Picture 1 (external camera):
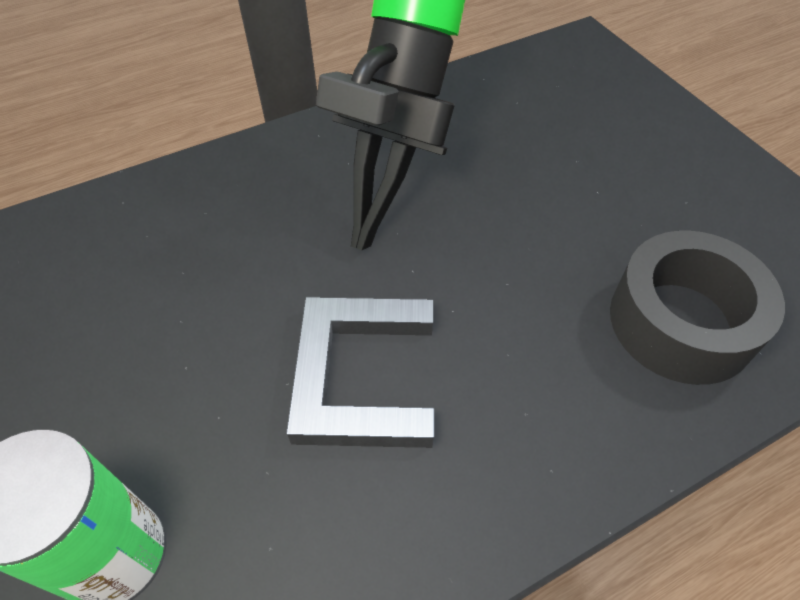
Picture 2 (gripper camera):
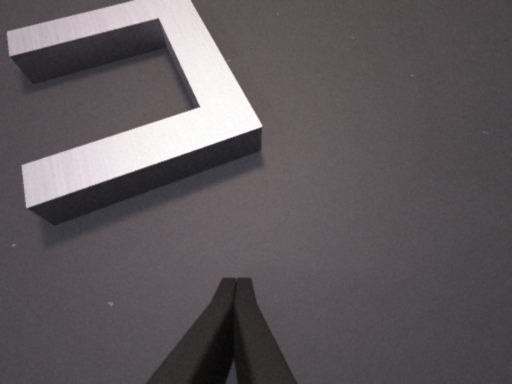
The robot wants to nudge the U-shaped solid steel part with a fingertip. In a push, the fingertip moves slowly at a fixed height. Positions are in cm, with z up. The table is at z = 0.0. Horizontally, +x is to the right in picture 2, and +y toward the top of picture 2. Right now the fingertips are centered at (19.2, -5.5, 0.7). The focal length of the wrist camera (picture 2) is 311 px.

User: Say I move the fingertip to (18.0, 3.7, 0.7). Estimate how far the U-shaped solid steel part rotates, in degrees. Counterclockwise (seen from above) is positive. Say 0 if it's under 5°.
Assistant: 13

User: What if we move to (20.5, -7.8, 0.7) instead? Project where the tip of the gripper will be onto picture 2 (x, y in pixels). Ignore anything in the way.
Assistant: (271, 375)

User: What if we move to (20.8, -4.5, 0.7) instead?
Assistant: (277, 277)
